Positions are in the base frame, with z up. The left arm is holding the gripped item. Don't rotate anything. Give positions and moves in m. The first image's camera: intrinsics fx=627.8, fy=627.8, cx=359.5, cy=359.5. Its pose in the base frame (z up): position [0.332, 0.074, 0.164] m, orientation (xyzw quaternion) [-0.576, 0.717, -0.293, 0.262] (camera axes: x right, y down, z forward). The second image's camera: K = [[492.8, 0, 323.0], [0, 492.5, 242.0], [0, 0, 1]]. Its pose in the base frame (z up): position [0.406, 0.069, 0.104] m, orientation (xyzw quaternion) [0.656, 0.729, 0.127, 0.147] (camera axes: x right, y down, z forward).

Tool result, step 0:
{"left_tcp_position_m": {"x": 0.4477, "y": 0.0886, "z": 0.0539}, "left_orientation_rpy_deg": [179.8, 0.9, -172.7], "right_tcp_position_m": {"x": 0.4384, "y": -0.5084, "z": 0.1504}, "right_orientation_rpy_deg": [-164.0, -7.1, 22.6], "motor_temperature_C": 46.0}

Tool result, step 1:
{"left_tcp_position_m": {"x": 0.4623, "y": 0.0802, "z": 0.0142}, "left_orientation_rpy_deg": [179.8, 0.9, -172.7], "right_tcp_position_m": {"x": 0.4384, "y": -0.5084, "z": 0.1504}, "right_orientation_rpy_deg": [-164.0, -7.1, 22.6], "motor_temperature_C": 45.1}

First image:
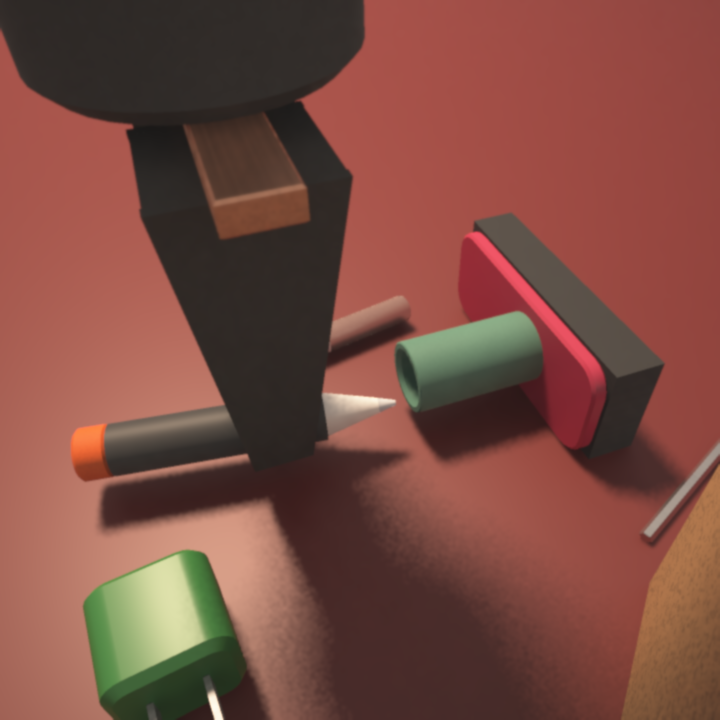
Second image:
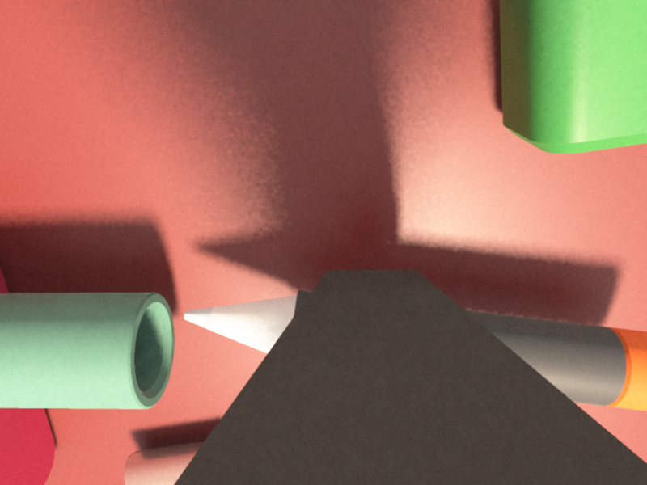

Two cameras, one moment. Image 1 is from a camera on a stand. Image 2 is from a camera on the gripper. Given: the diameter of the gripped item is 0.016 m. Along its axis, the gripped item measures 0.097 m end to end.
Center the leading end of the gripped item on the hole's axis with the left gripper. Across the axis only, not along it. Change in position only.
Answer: {"x": 0.0066, "y": 0.0008, "z": 0.0025}
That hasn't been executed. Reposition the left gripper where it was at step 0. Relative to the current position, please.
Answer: {"x": -0.0146, "y": 0.0084, "z": 0.0397}
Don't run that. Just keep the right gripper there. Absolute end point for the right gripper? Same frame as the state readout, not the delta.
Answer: {"x": 0.4384, "y": -0.5084, "z": 0.1504}
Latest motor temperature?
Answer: 45.1 C
